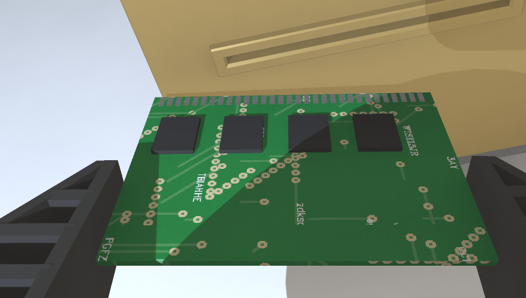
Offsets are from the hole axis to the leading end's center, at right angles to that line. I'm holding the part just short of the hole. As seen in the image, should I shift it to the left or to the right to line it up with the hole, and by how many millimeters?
To the right, 20.7 mm
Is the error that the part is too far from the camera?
Yes
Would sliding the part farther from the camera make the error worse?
Yes
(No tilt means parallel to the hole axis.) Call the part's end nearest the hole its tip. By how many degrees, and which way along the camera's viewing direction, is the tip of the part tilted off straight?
10° away from the camera
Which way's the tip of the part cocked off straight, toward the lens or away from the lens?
Away
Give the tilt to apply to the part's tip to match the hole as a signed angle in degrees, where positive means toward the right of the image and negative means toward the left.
-4°
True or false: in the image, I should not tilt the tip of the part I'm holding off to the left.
False
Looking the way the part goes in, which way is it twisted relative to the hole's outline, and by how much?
Clockwise, 8°
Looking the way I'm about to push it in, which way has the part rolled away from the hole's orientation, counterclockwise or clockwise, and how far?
Clockwise, 8°.
